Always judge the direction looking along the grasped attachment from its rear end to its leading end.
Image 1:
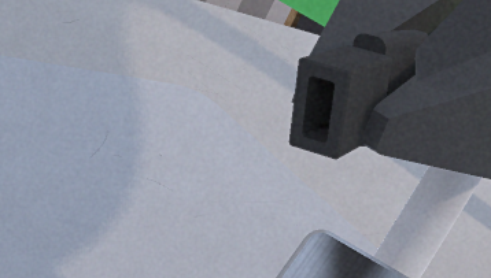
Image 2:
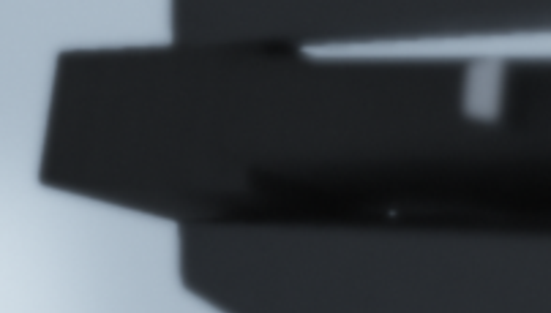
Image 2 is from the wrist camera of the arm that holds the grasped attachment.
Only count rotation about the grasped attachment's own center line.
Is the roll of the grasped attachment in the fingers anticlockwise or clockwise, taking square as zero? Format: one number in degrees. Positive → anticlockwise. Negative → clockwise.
-14
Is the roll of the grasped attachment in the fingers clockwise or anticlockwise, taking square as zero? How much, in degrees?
clockwise, 14 degrees
